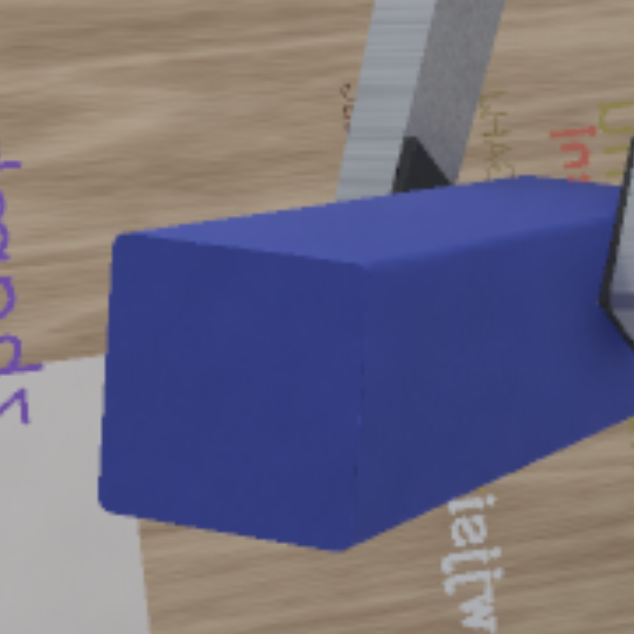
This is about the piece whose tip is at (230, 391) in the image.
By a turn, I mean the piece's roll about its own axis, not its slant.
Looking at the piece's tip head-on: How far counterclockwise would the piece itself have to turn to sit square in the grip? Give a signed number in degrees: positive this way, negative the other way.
6
